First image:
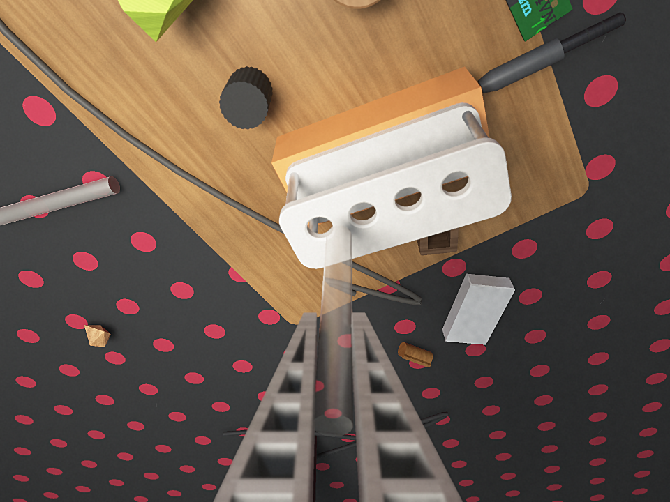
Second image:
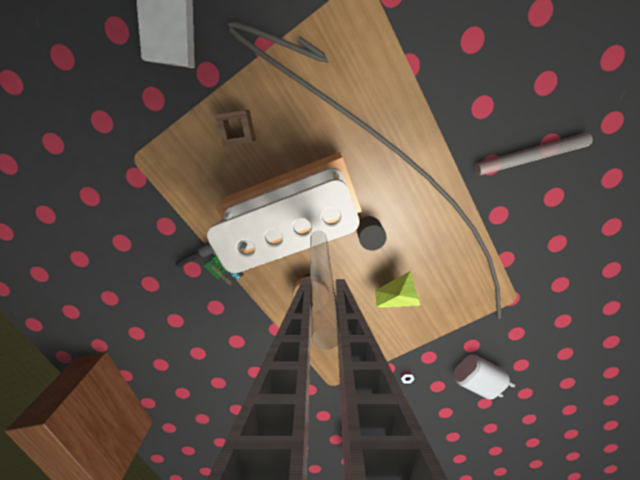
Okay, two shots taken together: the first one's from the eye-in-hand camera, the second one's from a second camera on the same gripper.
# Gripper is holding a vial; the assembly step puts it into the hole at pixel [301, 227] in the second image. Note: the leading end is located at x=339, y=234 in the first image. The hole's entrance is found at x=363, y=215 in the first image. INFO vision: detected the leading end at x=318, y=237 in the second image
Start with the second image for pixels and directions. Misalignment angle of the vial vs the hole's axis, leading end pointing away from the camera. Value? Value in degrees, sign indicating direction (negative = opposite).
-1
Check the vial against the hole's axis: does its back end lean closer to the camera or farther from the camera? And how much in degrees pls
1° farther
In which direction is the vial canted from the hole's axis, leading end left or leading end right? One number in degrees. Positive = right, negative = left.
-2
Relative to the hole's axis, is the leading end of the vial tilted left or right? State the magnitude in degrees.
2° left
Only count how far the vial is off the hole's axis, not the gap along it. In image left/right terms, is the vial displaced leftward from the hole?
No
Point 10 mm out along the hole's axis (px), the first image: x=364, y=228
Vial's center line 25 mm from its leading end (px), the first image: x=337, y=272
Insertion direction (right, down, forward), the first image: [0.00, -0.63, 0.78]
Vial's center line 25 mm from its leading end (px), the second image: x=320, y=256
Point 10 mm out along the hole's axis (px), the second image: x=301, y=233
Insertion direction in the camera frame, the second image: [0.00, -0.40, 0.92]
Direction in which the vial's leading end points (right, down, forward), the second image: [-0.04, -0.42, 0.91]
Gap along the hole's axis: 16 mm
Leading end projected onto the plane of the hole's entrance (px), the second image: x=318, y=228
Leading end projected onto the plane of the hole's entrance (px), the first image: x=338, y=214
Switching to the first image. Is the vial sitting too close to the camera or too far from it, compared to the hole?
Too close
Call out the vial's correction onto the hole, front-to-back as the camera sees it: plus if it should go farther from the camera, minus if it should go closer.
+2 mm
